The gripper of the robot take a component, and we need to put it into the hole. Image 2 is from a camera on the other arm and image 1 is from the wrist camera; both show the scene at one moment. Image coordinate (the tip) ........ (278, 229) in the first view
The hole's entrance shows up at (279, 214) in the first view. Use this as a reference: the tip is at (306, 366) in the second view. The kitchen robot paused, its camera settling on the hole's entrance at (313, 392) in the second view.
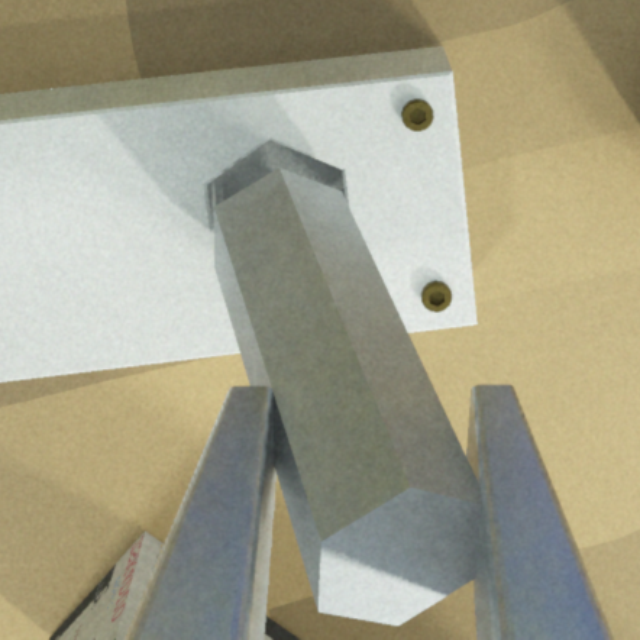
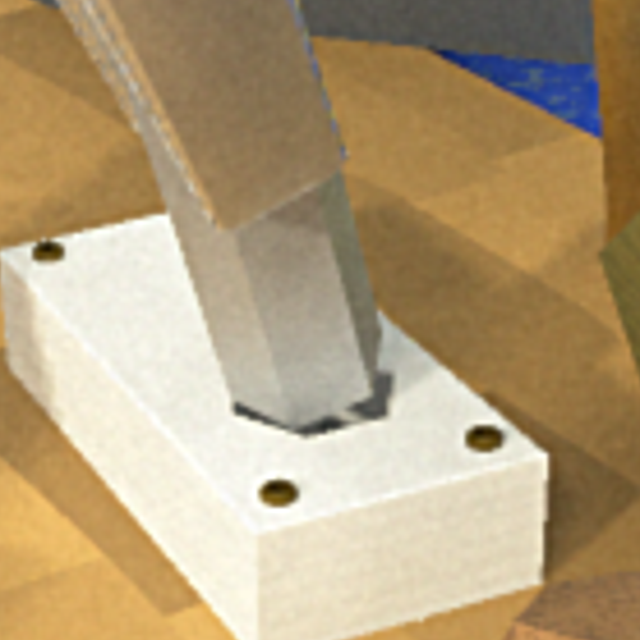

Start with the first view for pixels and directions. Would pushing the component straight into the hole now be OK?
No. Tilt the component's back end 17° left and 15° toward the camera, pivoting on its tip. Twist it 7° counterclockwise, as seen from its back end. Move the component 1 mm toward the camera. Then guide it straight in.
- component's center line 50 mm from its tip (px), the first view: (378, 492)
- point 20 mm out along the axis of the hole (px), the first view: (271, 264)
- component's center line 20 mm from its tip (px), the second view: (273, 254)
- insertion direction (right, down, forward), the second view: [0.05, 0.83, 0.56]
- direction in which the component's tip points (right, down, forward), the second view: [0.24, 0.57, 0.79]
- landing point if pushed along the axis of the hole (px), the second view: (306, 393)
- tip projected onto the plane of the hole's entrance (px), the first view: (279, 220)
